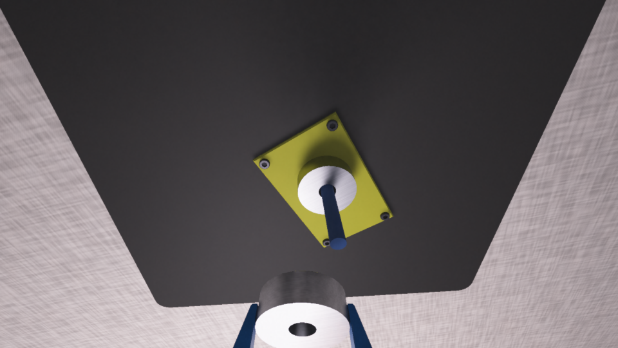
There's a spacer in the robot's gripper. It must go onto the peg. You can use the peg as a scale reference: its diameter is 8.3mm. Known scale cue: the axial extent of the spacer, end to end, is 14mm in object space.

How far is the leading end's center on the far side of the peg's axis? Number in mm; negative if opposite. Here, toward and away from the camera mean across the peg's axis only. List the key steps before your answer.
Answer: Leading end at [302, 297], peg at [338, 243]
Gap along the axis ≈ 21.4 mm
Pushed straight on, it lands at [300, 258]
Its miss has a component of 9.9 px away from the camera
Scale that way ≈ 1.39 px/mm
Offset = 9.9 / 1.39 = 7.1 mm
Final answer: 7.1
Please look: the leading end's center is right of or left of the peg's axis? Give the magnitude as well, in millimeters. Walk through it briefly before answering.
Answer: Leading end at [302, 297], peg at [338, 243]
Gap along the axis ≈ 21.4 mm
Pushed straight on, it lands at [300, 258]
Its miss has a component of 39.0 px left
Scale that way ≈ 2.0 px/mm
Offset = 39.0 / 2.0 = 19.5 mm
Final answer: left, 19.5 mm
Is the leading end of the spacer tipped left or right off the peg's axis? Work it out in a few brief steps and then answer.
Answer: Leading end at [302, 297]
10 mm back along its center line: [302, 320]
If it were straight, that would be at [303, 320]
The difference has a component of 1.3 px left
At about 2.45 px/mm, that's 1.3 / 2.45 = 0.5 mm
Its rear end leans asin(0.5 / 10) = 3° that way, so its leading end points right
Final answer: right
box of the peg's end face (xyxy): [330, 237, 346, 249]
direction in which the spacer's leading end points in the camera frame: [0.01, -0.54, 0.84]
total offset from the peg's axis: 20.7 mm
